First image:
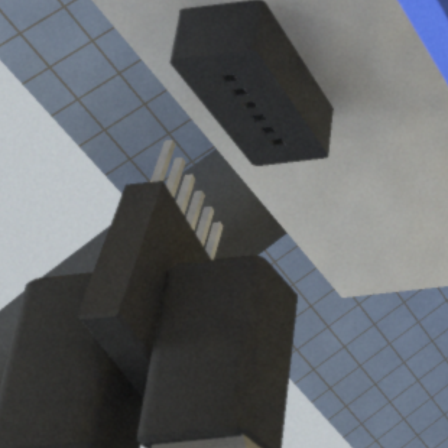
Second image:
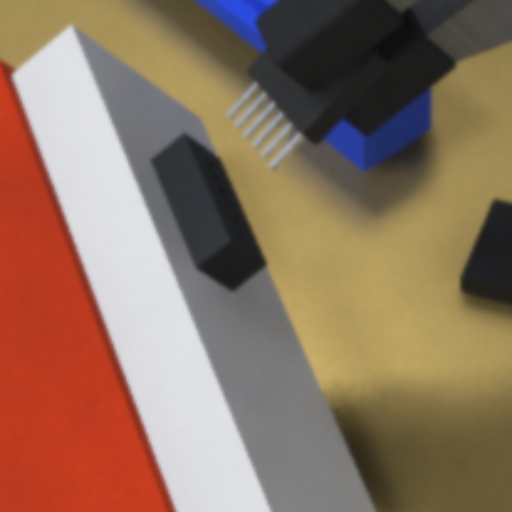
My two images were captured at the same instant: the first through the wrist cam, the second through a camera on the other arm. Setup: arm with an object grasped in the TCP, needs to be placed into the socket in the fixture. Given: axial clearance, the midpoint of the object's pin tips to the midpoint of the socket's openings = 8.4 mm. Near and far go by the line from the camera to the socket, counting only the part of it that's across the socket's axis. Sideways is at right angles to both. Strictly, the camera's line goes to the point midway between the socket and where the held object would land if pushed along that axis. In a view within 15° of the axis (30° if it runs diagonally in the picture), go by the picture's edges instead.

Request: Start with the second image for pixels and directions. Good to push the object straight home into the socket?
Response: No. Tilt the object's tail end 8.9° toward the bottom of the picture and 7.7° to the near side, pivoting on its tip. Shift the object 4 mm toward the bottom of the picture and 3 mm to the far side. Then guide it straight in.
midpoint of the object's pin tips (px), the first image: (195, 185)
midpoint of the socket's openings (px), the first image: (254, 112)
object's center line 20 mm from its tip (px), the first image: (139, 361)
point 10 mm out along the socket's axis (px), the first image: (242, 197)
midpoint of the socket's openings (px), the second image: (225, 198)
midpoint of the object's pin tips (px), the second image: (250, 142)
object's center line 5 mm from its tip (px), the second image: (275, 114)
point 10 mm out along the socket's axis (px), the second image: (281, 153)
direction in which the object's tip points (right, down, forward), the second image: [-0.68, 0.73, 0.12]
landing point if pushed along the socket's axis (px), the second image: (202, 179)
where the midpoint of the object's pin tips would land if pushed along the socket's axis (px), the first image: (207, 113)
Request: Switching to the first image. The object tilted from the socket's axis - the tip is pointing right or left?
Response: right
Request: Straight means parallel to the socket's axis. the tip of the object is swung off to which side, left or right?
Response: right
